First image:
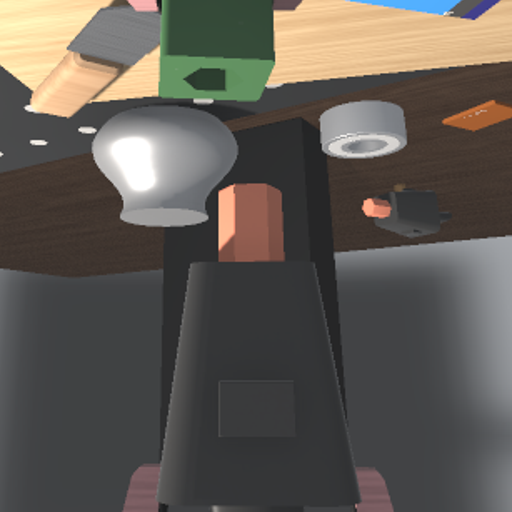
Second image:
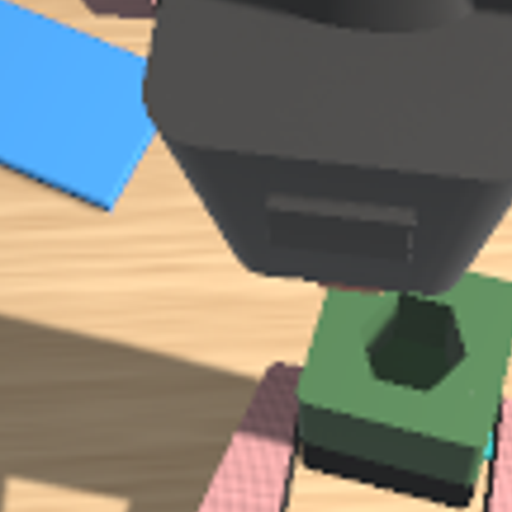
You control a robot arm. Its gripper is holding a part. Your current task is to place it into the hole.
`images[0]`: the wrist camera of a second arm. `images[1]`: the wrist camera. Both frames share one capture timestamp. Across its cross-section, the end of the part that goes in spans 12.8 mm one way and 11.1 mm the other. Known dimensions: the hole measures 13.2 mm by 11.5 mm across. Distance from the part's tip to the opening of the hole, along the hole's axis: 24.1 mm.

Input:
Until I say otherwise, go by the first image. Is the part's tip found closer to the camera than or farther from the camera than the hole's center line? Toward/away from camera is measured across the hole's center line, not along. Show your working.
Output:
The first image: tip at (249, 190), hole at (213, 80)
The second image: tip at (356, 245), hole at (413, 341)
Let g be the gap along the axis, d the offset away from the first image's camera, and s the offset to the right in the first image
s ≈ 7.3 mm
In the first image it looks 22.3 mm out along the axis: 0.91 g + 0.42 d - 0.01 s = 22.3
In the second image it looks 9.4 mm out along the axis: 0.34 g + 0.94 d = 9.4
Solving: g = 24.0 mm, d = 1.3 mm
Final answer: Farther
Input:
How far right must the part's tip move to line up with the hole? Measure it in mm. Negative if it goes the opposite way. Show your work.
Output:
Tip at (249, 190), hole at (213, 80)
Gap along the axis ≈ 24.1 mm
Pushed straight in, it lands at (247, 82)
Its miss has a component of 33.7 px right
Scale that way ≈ 4.63 px/mm
Offset = 33.7 / 4.63 = 7.3 mm
Final answer: -7.3
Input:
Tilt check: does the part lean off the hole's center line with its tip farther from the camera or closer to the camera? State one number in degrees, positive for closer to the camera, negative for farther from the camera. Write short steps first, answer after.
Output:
Tip at (249, 190)
50 mm back along its center line: (256, 471)
If it were straight, that would be at (256, 471)
The difference has a component of 0.0 px closer to the camera
At about 1.02 px/mm, that's 0.0 / 1.02 = 0.0 mm
Its back end leans asin(0.0 / 50) = 0° that way
Final answer: 0
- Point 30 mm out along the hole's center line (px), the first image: (213, 218)
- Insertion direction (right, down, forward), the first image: [0.00, -0.93, 0.36]
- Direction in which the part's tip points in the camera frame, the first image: [0.00, -0.93, 0.36]
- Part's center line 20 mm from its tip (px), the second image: (359, 165)
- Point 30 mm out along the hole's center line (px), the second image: (425, 243)
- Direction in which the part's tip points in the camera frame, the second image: [-0.02, 0.40, 0.92]
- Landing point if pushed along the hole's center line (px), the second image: (353, 324)
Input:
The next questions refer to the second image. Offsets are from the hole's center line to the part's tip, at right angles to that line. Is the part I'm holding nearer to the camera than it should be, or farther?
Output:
It's farther than it should be.
